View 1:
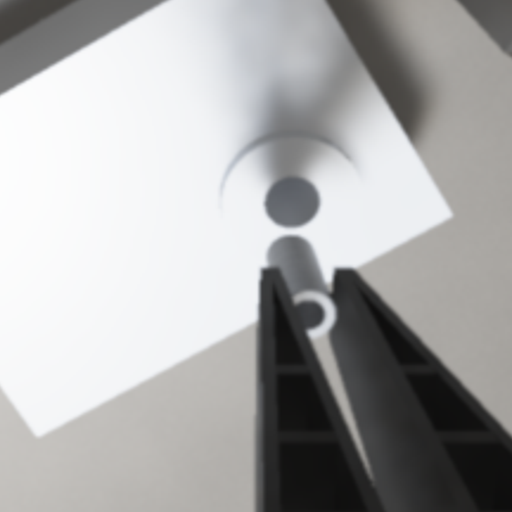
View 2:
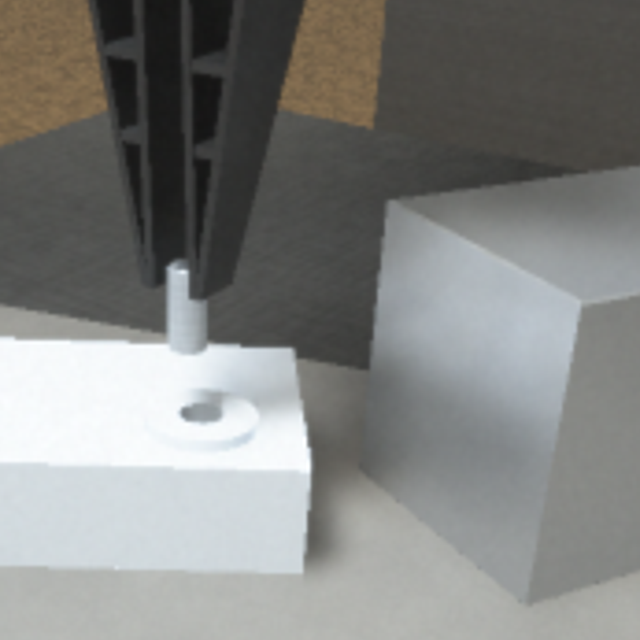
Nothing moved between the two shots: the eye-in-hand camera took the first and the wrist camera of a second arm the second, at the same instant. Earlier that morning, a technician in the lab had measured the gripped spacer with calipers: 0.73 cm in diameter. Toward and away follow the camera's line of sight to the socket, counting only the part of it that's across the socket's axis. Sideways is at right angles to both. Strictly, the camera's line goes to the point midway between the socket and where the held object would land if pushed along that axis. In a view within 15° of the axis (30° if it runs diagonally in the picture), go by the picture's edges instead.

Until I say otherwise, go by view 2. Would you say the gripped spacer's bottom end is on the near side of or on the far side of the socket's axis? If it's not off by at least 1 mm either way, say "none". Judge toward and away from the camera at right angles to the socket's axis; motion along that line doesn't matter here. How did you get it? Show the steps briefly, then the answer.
View 2: tip at [187, 347], socket at [201, 413]
View 1: tip at [290, 257], socket at [292, 202]
Let g be the gap along the axis, d the offset away from view 2's camera, and s the offset to the right in view 2
s ≈ -3.1 mm
In view 2 it looks 12.2 mm out along the axis: 0.89 g + 0.45 d = 12.2
In view 1 it looks 7.0 mm out along the axis: 0.49 g - 0.86 d - 0.13 s = 7.0
Solving: g = 13.7 mm, d = 0.1 mm
Final answer: none

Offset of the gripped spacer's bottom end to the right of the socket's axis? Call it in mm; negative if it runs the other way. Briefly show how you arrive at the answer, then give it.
Tip at [187, 347], socket at [201, 413]
Gap along the axis ≈ 13.6 mm
Pushed straight in, it lands at [185, 413]
Its miss has a component of 16.3 px left
Scale that way ≈ 5.24 px/mm
Offset = 16.3 / 5.24 = 3.1 mm
Final answer: -3.1

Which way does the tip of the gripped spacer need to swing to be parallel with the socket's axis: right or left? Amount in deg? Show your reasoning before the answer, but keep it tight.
Tip at [187, 347]
10 mm back along its center line: [188, 296]
If it were straight, that would be at [189, 297]
The difference has a component of 1.2 px left
At about 5.48 px/mm, that's 1.2 / 5.48 = 0.2 mm
Its back end leans asin(0.2 / 10) = 1° that way, so its tip points right
Final answer: 1° left

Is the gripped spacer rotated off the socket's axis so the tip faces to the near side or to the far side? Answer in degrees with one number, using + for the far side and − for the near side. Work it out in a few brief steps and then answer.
Tip at [187, 347]
10 mm back along its center line: [188, 296]
If it were straight, that would be at [189, 297]
The difference has a component of 0.9 px to the far side
At about 2.08 px/mm, that's 0.9 / 2.08 = 0.4 mm
Its back end leans asin(0.4 / 10) = 2° that way, so its tip points to the near side
Final answer: -2
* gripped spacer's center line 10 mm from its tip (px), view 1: [301, 292]
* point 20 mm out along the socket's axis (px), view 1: [319, 270]
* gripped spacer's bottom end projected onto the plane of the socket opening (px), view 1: [274, 211]
